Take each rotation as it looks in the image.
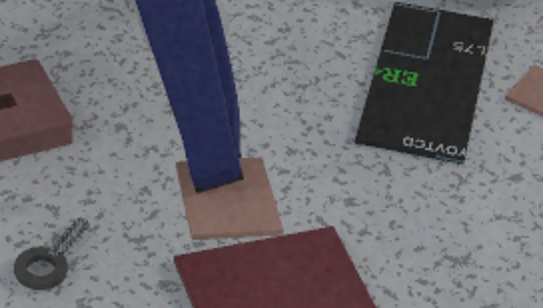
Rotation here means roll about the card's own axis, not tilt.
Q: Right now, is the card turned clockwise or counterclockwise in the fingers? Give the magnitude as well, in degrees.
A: clockwise, 18 deg
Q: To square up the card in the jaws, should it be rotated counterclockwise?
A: yes
